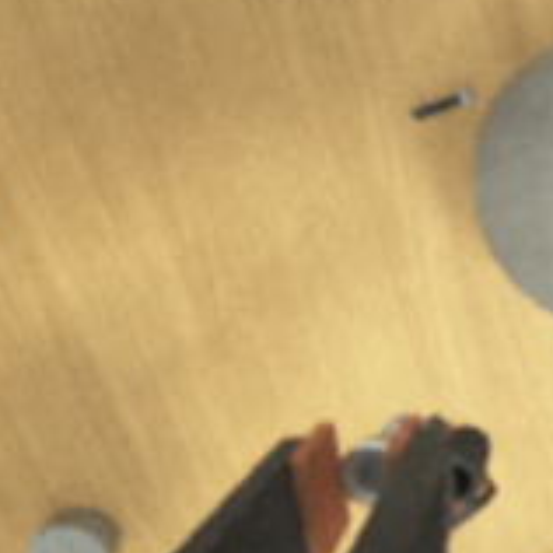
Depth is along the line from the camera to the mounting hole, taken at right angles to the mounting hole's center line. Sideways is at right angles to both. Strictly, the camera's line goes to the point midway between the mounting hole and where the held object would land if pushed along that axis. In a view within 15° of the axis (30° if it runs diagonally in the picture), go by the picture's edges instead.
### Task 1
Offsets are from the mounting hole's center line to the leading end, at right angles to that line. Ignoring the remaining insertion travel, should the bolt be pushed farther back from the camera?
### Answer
Yes.

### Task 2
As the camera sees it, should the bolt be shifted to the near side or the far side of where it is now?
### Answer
the far side

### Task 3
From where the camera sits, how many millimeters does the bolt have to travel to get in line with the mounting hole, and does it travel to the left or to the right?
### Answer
11.0 mm, to the right

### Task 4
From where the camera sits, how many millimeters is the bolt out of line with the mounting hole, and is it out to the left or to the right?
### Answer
11.0 mm, to the left
